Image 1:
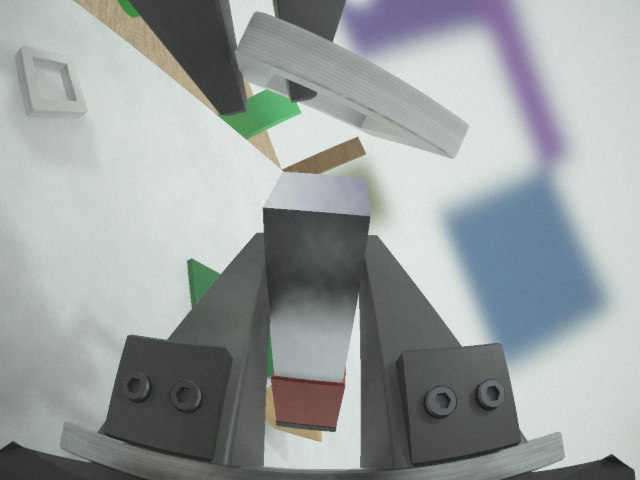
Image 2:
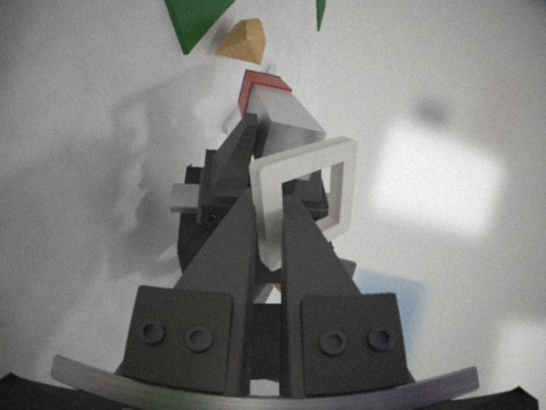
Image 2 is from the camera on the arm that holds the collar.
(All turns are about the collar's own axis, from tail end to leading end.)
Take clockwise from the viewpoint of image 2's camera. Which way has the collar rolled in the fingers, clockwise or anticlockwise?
anticlockwise
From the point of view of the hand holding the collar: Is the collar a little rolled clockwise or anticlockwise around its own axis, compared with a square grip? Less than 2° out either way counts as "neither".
anticlockwise
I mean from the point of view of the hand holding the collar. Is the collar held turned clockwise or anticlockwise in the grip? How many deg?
7° anticlockwise
